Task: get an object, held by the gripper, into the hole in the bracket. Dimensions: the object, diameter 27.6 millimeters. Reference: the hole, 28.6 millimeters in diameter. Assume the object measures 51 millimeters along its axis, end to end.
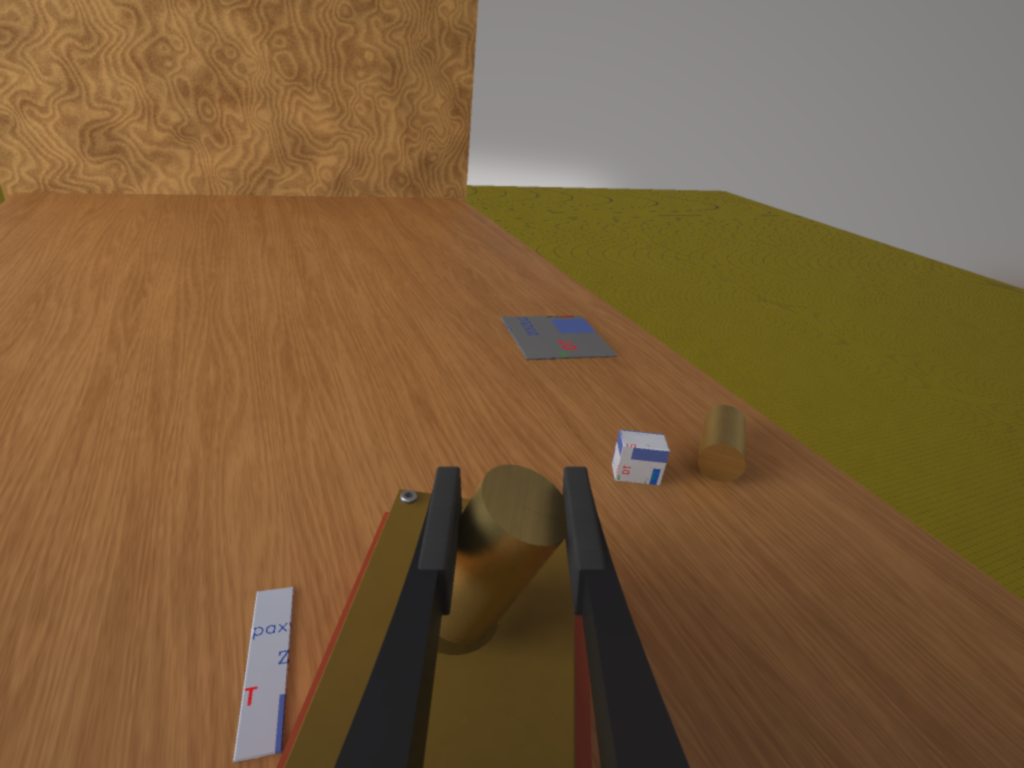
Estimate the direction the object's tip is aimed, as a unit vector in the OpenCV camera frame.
[-0.43, 0.74, 0.52]

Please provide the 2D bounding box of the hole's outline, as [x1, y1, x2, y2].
[411, 580, 499, 655]

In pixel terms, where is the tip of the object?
[457, 601]

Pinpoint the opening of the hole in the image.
[455, 615]

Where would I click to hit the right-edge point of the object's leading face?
[497, 612]

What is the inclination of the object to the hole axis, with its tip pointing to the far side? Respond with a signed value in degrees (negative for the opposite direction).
+6

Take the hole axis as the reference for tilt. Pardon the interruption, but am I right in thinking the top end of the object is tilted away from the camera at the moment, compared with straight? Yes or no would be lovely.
No

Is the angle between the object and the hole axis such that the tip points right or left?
left

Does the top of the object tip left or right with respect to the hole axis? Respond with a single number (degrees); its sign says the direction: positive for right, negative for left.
+19

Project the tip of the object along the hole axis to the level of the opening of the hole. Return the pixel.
[456, 614]

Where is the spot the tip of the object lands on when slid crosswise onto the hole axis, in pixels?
[456, 602]
